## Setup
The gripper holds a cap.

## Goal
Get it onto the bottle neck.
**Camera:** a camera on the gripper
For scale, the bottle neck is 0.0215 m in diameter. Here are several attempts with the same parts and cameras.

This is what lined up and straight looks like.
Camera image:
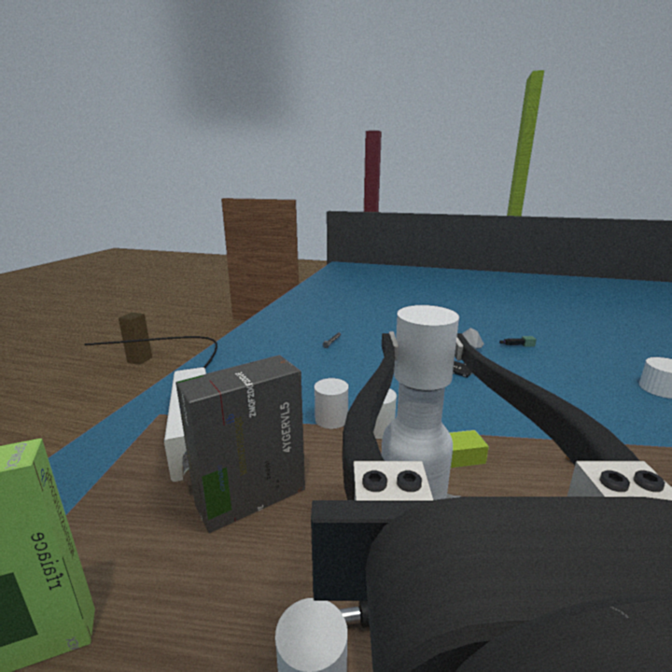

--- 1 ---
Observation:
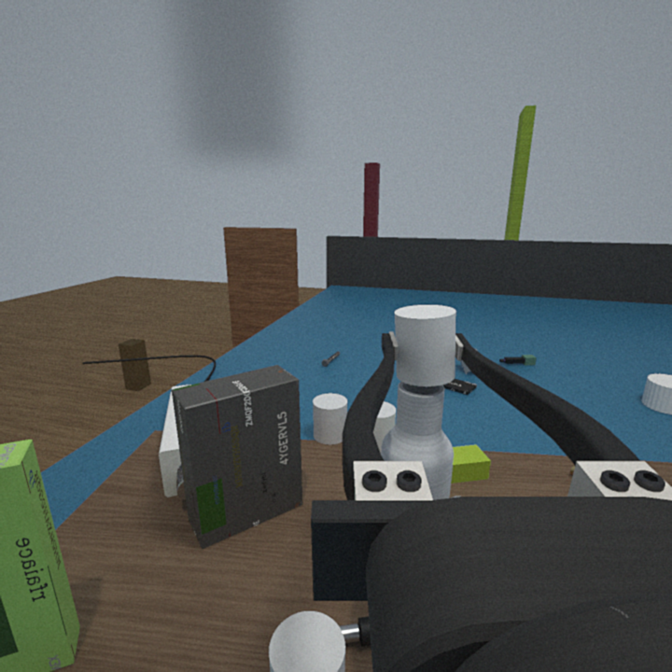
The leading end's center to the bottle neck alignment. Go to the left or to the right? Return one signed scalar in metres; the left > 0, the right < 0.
0.0016
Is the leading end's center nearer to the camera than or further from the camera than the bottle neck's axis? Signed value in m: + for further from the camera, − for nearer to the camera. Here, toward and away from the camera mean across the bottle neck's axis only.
0.0018
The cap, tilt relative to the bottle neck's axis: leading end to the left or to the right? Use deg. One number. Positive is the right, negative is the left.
4
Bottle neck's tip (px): [421, 386]
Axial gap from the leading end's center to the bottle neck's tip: 0.0048 m

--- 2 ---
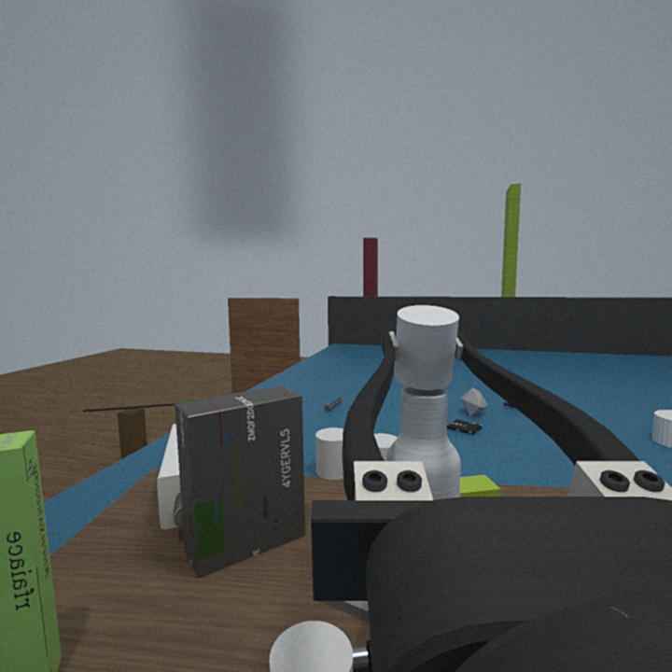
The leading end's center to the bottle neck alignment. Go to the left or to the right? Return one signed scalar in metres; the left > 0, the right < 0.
-0.0009
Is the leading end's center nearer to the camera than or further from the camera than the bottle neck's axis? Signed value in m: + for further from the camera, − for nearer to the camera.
0.0017
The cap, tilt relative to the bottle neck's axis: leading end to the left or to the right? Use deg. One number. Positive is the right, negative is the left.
-3
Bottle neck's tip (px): [424, 390]
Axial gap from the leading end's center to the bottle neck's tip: 0.0064 m

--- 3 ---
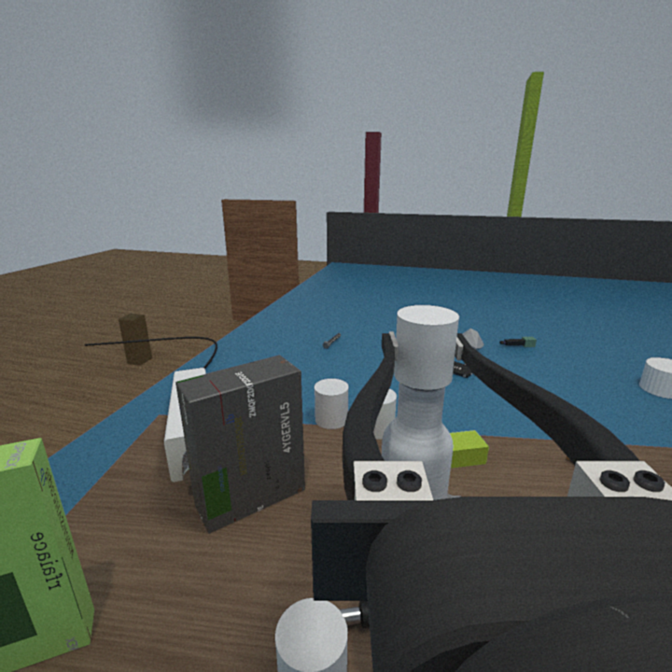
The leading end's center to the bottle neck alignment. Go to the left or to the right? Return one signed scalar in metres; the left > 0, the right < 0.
0.0000
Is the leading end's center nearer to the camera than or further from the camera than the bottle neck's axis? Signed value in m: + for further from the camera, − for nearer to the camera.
0.0000
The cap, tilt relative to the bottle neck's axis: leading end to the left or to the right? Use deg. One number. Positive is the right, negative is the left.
0
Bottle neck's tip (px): [422, 381]
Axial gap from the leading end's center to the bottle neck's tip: 0.0025 m

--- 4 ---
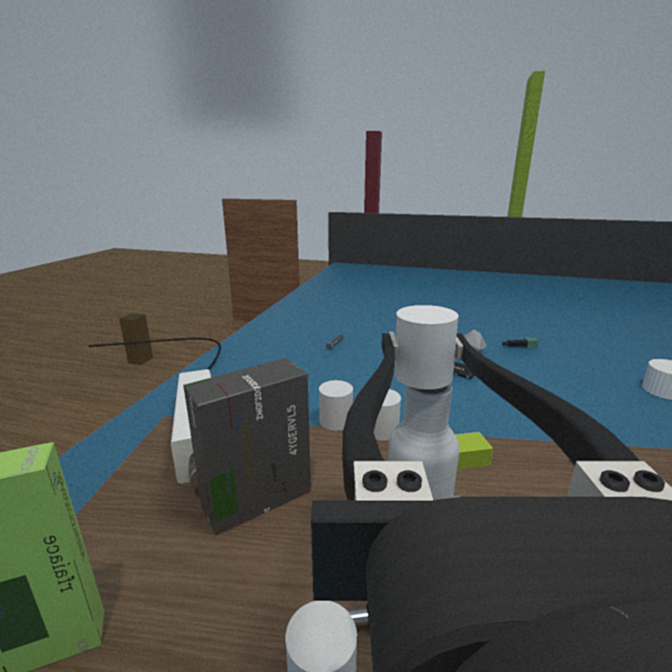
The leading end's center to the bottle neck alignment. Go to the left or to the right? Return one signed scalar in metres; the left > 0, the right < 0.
-0.0030
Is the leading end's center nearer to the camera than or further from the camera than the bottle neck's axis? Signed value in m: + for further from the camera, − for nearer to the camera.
-0.0016
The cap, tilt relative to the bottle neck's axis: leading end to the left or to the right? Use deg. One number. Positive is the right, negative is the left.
1
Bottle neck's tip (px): [429, 384]
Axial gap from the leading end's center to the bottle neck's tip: 0.0050 m

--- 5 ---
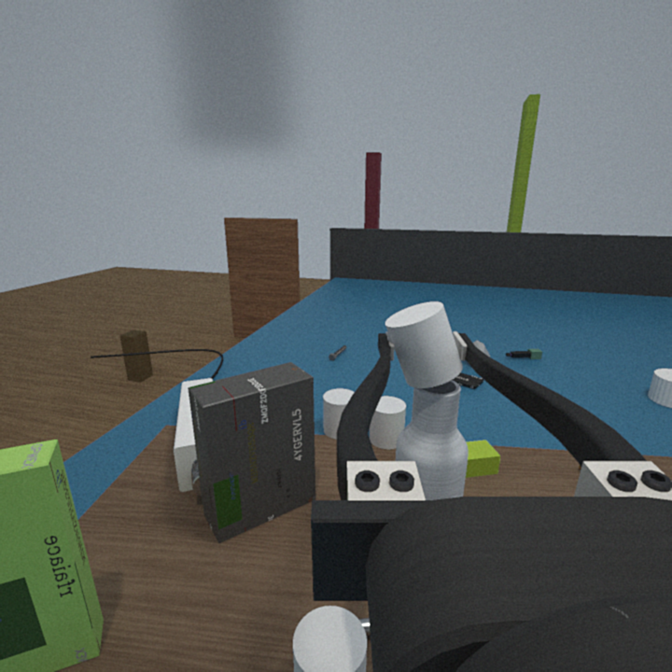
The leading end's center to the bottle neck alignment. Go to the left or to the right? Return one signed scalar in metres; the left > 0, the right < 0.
-0.0018
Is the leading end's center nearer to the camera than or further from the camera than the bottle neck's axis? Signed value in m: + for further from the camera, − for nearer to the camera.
-0.0007
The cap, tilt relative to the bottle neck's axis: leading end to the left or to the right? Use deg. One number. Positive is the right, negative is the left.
21
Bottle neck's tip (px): [437, 385]
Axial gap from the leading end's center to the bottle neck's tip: 0.0060 m

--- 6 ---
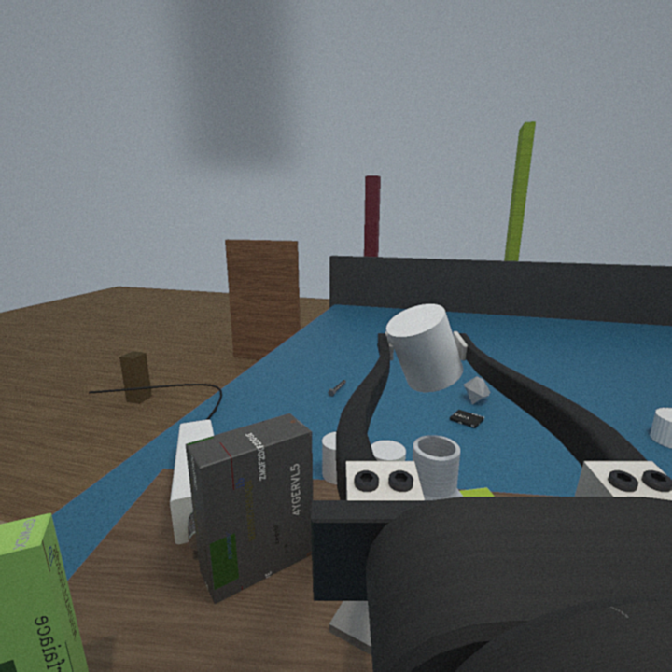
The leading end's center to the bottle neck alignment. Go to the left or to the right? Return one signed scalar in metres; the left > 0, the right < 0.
-0.0033
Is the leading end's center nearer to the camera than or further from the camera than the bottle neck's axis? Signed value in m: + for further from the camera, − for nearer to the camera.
0.0117
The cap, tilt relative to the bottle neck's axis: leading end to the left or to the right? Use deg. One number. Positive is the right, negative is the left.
19
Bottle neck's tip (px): [436, 446]
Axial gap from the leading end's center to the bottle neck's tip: 0.0314 m

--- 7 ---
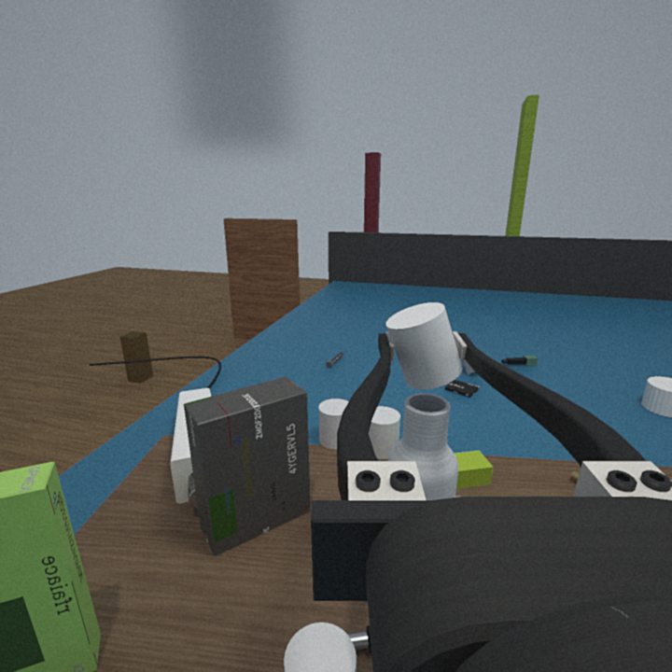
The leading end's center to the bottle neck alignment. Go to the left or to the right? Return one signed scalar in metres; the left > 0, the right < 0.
0.0019
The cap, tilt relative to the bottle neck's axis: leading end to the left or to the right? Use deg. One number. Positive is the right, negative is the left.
20
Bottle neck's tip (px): [427, 403]
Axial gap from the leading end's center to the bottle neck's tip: 0.0153 m
